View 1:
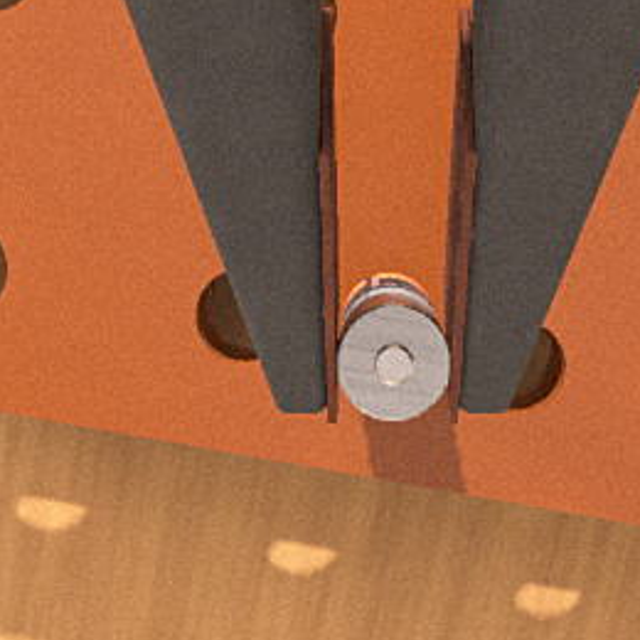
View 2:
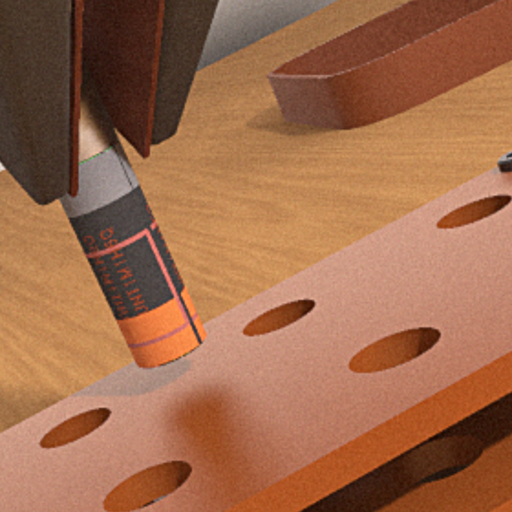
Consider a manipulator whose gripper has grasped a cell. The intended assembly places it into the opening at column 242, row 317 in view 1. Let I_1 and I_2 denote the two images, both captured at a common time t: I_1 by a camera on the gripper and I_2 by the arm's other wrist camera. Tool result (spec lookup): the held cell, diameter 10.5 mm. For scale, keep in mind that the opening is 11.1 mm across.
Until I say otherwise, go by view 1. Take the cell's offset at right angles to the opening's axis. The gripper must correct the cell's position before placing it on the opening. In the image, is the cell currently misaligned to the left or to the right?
To the right
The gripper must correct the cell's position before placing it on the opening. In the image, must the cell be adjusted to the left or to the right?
To the left
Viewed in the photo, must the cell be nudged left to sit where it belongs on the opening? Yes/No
Yes
